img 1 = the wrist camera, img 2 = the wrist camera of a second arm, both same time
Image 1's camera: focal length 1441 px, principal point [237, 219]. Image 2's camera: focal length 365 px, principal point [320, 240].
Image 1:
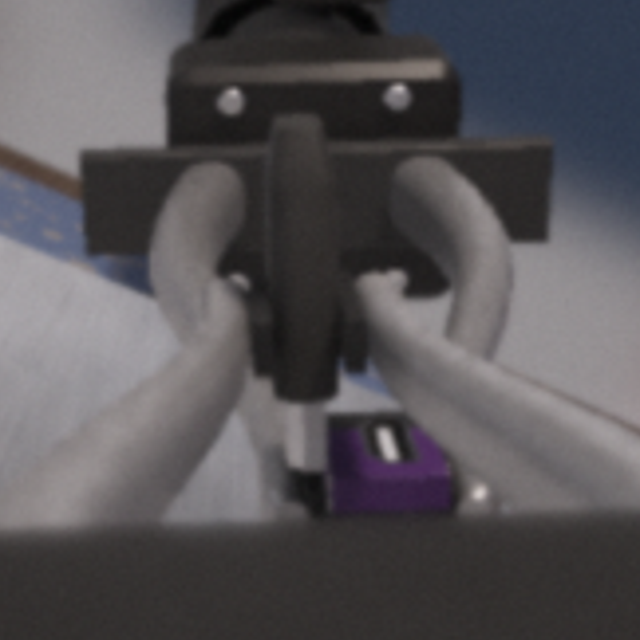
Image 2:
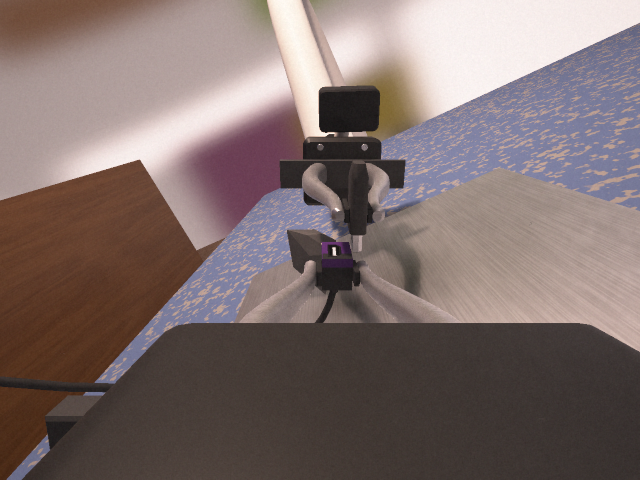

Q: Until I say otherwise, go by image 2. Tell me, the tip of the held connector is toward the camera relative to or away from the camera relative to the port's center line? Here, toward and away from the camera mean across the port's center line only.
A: away
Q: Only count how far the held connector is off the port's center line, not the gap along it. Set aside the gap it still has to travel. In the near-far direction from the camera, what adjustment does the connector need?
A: Move it nearer the camera.
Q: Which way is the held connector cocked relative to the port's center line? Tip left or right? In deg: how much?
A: 0 degrees
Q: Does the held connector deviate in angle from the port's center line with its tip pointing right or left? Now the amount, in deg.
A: 0 degrees
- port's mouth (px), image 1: [387, 439]
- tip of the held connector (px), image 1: [304, 450]
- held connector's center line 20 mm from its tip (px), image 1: [301, 294]
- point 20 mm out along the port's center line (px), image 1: [386, 286]
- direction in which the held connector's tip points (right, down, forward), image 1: [0.03, 0.98, 0.20]
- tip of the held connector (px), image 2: [355, 247]
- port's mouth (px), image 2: [334, 250]
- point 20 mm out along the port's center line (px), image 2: [335, 209]
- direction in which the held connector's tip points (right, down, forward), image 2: [0.00, 0.95, 0.32]
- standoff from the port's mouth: 0 mm
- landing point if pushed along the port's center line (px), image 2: [355, 247]
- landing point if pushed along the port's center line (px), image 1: [304, 451]
